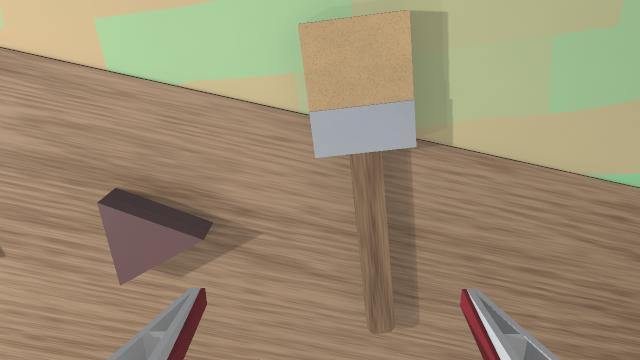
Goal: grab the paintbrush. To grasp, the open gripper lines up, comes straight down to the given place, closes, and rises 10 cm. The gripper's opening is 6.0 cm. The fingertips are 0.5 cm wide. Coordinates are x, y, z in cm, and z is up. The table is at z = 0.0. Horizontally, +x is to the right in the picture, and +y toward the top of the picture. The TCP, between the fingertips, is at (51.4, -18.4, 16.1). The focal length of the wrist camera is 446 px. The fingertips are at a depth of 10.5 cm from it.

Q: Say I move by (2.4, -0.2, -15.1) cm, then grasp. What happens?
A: A finger hits the paintbrush on the way in.

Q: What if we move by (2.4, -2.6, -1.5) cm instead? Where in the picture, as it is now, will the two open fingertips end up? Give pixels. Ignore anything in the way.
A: (312, 341) and (522, 343)

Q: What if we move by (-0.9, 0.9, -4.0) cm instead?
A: (208, 197) and (400, 197)

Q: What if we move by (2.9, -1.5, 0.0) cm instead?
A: (327, 348) and (572, 350)

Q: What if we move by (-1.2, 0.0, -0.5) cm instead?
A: (163, 282) and (404, 282)

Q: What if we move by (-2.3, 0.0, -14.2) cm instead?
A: (233, 138) and (345, 137)

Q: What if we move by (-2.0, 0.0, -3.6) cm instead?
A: (174, 226) and (365, 226)

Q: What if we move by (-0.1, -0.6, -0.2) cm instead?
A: (206, 311) and (451, 312)
